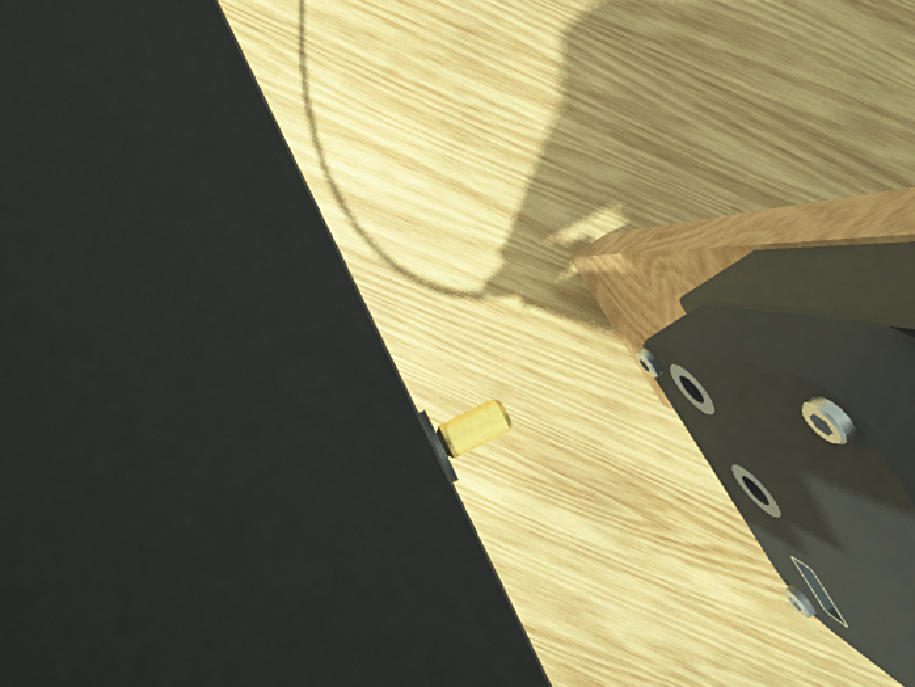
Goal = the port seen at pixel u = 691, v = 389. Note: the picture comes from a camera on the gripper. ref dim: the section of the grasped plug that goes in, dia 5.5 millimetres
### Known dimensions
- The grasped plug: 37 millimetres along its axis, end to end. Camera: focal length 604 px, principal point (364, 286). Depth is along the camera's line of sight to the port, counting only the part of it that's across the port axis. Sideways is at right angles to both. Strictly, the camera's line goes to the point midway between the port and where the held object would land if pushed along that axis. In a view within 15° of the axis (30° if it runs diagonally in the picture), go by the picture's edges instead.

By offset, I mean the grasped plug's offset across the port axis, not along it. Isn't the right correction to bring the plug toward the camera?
No

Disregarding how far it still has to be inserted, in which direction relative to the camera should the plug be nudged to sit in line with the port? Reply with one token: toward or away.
away

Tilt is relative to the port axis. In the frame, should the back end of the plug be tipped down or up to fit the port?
down

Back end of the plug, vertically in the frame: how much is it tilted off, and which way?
6°, up
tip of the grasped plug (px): (506, 412)
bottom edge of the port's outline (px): (703, 403)
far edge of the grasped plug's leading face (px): (505, 414)
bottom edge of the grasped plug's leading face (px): (512, 424)
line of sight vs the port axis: 72°
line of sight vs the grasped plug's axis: 84°
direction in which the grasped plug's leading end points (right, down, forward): [0.90, -0.44, -0.01]
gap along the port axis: 33 mm
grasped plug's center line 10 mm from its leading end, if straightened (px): (451, 447)
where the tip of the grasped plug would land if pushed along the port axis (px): (689, 296)
